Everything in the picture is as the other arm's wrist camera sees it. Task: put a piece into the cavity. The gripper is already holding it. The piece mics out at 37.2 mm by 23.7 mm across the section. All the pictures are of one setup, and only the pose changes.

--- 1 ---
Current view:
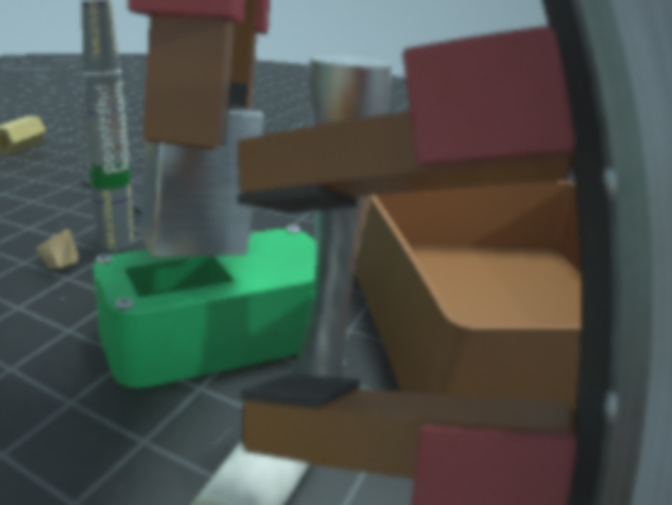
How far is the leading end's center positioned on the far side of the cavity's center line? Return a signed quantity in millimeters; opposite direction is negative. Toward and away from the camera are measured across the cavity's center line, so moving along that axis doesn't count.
1
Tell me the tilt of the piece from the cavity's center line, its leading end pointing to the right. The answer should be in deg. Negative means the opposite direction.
-6.0
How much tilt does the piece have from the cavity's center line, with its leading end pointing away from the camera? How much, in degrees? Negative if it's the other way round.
-5.8
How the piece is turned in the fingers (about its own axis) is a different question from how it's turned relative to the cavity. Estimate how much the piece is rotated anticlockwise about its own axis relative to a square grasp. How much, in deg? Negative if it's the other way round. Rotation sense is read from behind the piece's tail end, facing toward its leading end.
30.9
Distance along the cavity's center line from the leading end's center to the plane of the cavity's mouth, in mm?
12 mm

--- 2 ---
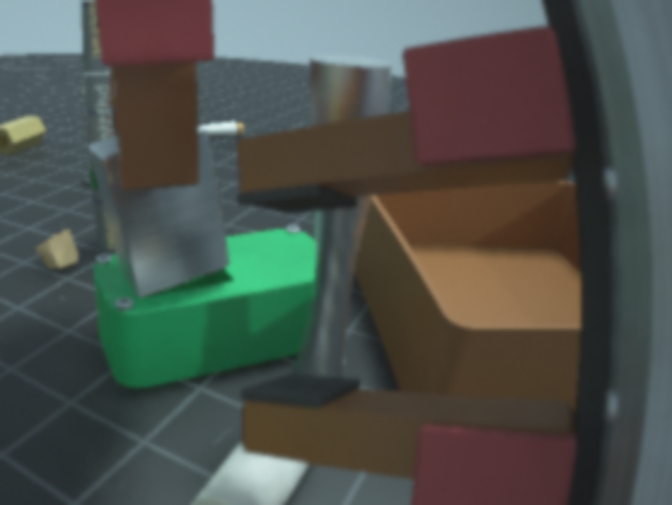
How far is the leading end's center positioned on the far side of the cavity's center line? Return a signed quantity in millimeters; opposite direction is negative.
-4
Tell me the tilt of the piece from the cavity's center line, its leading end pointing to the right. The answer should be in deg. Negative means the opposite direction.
9.6
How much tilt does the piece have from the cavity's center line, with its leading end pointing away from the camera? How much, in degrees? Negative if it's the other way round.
-0.3
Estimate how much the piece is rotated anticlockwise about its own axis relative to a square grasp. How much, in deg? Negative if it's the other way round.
13.3
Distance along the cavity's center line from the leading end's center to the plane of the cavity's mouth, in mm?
4 mm

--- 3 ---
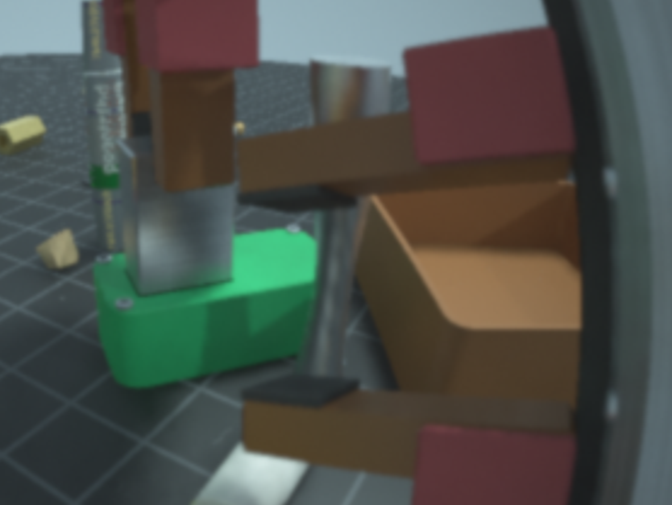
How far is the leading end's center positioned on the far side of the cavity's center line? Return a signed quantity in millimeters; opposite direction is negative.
0
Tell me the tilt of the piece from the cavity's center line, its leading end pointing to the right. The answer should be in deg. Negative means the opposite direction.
0.0
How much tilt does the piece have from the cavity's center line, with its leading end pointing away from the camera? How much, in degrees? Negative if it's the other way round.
0.0
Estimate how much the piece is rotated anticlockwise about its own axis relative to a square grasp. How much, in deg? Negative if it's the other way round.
0.0
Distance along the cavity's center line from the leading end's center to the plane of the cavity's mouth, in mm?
0 mm

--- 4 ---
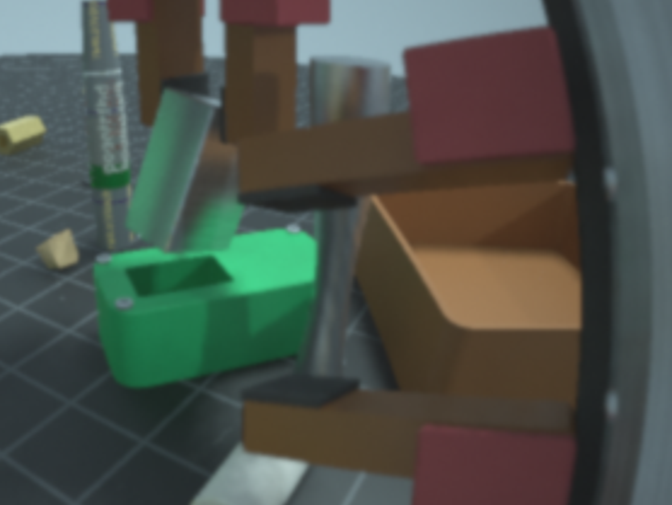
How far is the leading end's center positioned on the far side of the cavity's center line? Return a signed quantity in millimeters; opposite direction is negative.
0
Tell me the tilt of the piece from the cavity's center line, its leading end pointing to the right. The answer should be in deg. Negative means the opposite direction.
-19.1
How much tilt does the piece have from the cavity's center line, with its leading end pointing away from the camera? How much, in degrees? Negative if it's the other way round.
-6.4
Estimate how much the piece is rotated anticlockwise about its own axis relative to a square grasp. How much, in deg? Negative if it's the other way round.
1.4
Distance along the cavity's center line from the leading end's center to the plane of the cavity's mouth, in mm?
15 mm

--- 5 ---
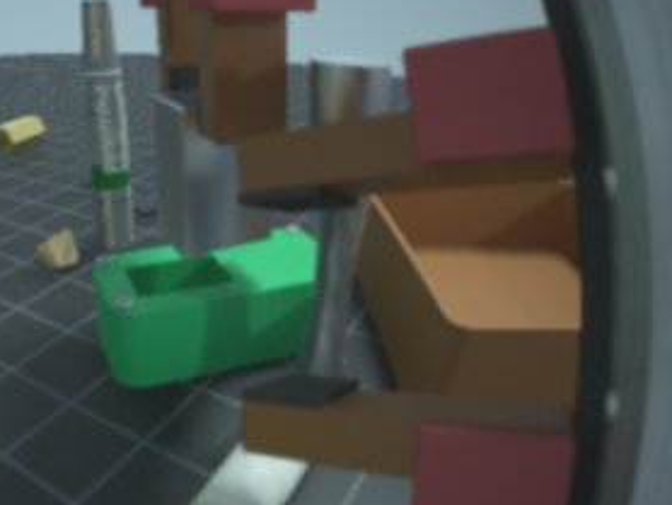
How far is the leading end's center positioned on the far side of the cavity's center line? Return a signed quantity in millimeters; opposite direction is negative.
-1
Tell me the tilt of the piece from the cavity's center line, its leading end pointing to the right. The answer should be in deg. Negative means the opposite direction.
-1.2
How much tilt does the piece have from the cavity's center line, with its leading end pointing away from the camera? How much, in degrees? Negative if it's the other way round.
3.2
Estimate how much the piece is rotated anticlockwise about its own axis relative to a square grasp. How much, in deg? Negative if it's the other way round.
6.2
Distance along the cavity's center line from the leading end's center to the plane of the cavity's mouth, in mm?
17 mm

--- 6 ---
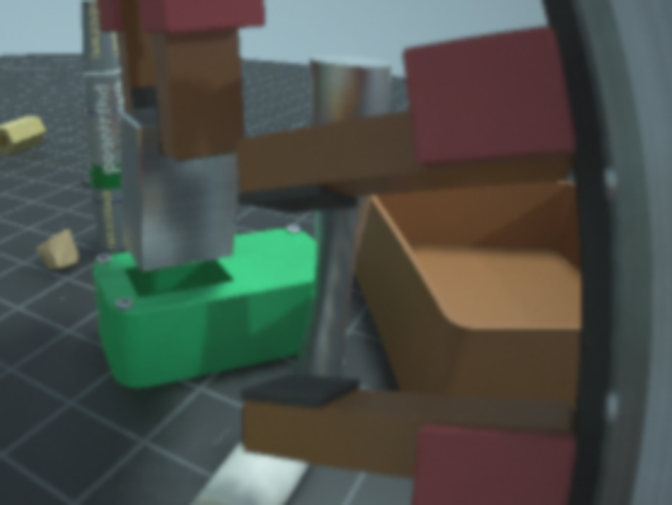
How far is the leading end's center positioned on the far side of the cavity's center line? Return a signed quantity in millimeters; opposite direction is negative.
0
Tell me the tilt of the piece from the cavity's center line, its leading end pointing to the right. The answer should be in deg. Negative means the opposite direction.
-2.4
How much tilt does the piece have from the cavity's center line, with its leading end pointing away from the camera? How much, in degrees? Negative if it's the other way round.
1.8
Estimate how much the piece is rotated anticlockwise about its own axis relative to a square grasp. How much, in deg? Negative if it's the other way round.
-0.4
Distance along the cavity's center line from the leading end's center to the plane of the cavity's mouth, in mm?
10 mm

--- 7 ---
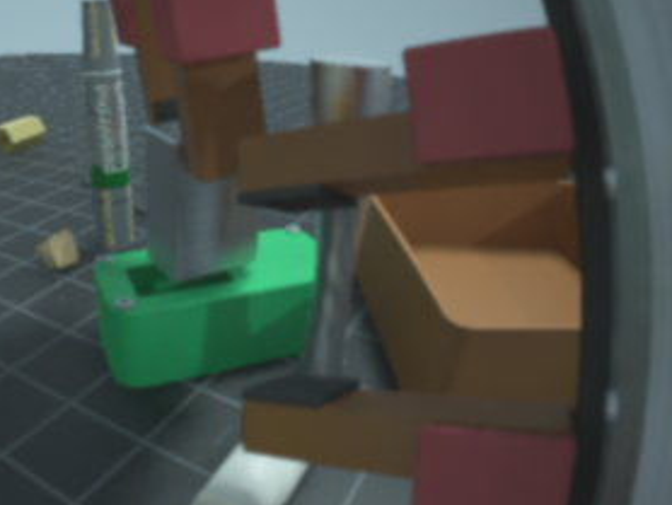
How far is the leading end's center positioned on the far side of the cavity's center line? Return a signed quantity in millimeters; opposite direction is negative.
3
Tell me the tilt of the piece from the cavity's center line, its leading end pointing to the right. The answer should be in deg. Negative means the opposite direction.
-1.7
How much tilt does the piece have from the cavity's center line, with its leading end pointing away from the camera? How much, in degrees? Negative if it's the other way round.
1.7
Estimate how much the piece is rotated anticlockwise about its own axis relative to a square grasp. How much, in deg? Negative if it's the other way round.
10.6
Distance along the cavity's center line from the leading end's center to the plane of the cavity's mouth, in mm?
5 mm
